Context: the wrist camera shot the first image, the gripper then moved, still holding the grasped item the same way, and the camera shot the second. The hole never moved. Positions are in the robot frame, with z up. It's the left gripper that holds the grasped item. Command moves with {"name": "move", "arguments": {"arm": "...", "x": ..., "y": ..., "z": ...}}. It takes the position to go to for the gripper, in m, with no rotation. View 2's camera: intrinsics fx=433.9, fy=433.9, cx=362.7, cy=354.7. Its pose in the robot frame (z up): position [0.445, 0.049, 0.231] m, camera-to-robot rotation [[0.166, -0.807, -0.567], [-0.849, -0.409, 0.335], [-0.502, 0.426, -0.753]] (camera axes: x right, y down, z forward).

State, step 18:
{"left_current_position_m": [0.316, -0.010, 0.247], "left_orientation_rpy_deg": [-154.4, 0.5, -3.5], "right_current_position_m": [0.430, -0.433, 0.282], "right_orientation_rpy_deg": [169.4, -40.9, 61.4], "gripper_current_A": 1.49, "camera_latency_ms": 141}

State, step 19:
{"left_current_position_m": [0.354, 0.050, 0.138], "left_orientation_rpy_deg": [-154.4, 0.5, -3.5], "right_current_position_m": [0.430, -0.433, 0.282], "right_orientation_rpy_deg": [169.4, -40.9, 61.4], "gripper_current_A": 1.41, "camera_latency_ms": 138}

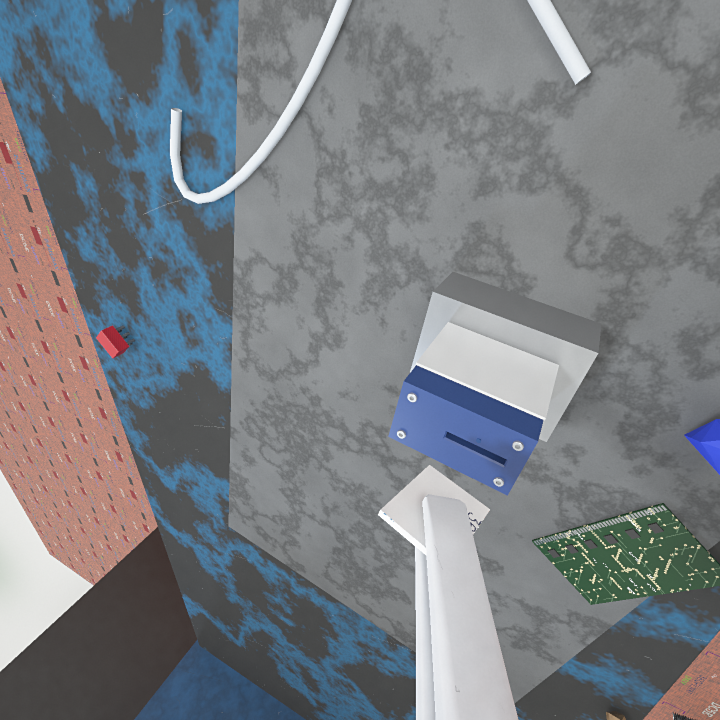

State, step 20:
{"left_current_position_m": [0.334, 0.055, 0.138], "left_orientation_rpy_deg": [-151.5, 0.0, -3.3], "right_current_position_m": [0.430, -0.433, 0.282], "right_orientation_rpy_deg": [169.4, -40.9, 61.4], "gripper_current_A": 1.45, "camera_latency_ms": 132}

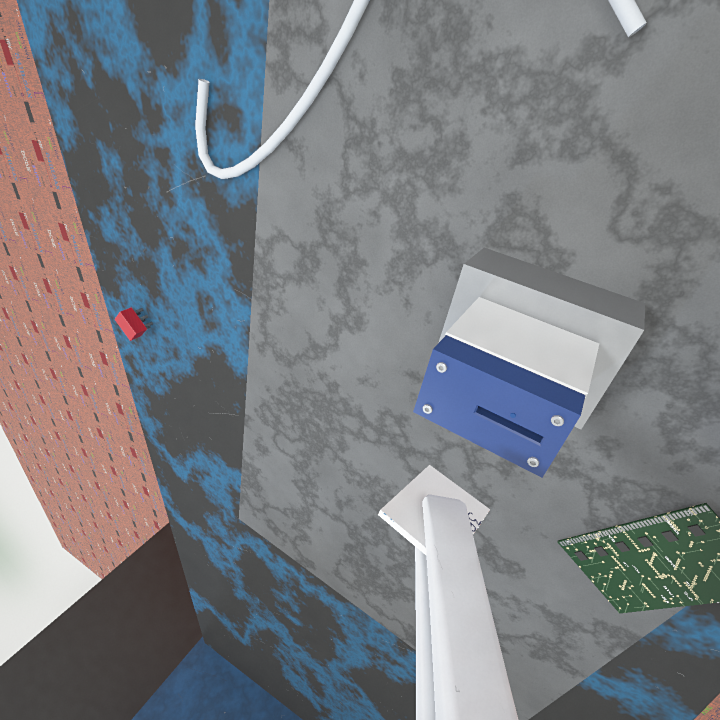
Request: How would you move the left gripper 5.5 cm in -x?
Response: {"name": "move", "arguments": {"arm": "left", "x": 0.279, "y": 0.055, "z": 0.138}}
